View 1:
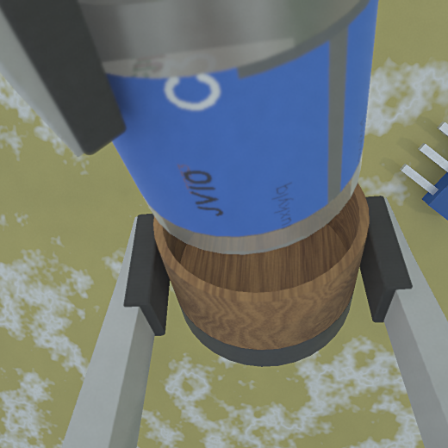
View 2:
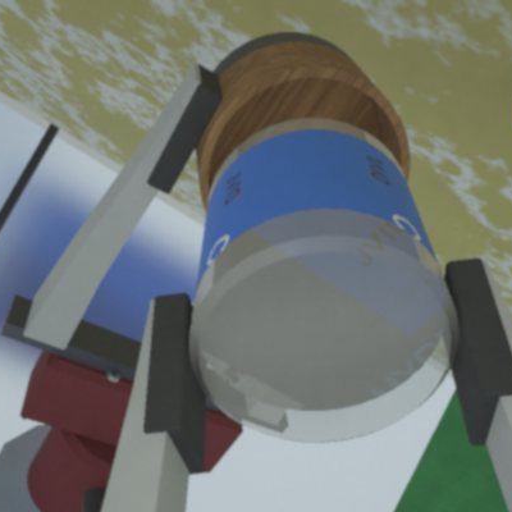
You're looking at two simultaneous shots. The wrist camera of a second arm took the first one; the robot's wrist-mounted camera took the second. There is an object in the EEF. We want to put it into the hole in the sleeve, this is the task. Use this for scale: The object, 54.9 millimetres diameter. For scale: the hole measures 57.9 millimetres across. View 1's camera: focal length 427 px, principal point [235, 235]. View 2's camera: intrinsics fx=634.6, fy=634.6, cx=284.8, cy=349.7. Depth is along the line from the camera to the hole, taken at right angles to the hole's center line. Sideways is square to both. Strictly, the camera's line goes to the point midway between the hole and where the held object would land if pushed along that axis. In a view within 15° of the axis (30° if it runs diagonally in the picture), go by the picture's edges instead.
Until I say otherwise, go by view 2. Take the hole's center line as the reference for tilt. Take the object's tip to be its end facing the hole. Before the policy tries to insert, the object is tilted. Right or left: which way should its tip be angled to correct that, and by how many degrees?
Left, 7 degrees
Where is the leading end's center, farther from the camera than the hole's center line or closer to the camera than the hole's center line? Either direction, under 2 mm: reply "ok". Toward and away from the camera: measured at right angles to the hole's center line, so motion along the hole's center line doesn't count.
ok
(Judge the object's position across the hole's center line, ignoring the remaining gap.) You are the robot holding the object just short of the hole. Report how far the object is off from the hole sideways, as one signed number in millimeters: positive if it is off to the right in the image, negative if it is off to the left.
-3.3 mm
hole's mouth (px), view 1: [258, 209]
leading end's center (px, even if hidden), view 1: [249, 166]
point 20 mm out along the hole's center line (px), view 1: [255, 156]
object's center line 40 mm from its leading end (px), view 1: [218, 16]
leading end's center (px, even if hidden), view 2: [308, 215]
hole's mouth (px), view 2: [306, 179]
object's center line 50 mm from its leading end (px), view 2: [321, 329]
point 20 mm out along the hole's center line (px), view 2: [319, 210]
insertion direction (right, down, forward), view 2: [-0.15, -0.62, 0.77]
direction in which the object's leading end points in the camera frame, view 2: [-0.03, -0.65, 0.76]
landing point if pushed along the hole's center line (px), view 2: [296, 185]
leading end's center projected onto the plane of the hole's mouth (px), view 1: [254, 216]
